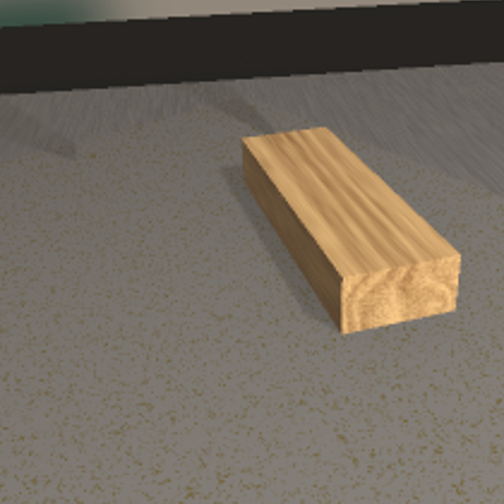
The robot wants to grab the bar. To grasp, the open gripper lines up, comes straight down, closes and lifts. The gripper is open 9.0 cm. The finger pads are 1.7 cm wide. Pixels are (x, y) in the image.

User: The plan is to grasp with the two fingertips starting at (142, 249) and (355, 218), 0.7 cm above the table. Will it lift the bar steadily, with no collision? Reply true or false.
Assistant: false
